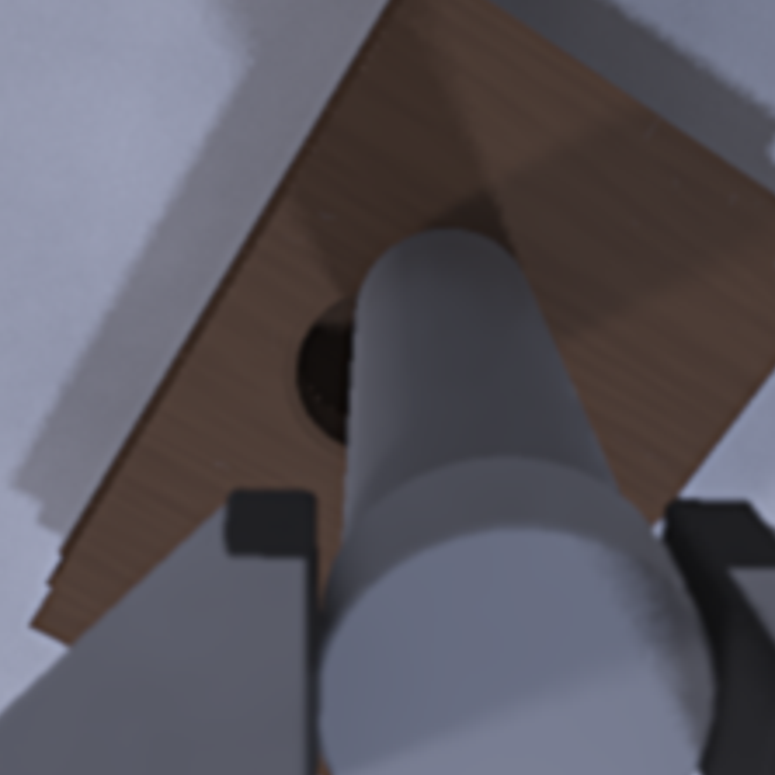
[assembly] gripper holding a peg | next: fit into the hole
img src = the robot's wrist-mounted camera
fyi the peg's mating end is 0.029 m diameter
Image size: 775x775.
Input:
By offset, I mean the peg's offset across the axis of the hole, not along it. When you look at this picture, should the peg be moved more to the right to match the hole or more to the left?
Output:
left
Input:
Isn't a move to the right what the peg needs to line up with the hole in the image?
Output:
No
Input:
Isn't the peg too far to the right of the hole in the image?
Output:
Yes
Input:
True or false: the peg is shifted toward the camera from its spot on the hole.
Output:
True
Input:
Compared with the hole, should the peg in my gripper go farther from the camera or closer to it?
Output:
It should go farther from the camera.
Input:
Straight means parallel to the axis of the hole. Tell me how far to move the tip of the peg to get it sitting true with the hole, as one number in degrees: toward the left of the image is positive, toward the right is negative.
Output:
3°
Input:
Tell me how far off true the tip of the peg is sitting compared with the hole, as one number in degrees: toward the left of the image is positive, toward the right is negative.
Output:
-3°
